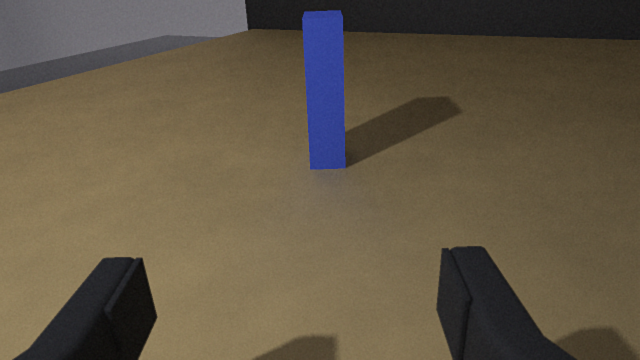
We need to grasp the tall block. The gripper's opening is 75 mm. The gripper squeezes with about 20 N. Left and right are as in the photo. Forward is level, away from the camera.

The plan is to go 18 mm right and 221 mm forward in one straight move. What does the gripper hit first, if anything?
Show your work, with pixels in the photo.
Path of the gripper's tip: (293, 283) to (335, 79)
Height above the table: 47 mm to 47 mm
Nothing is in the way.
Answer: Nothing
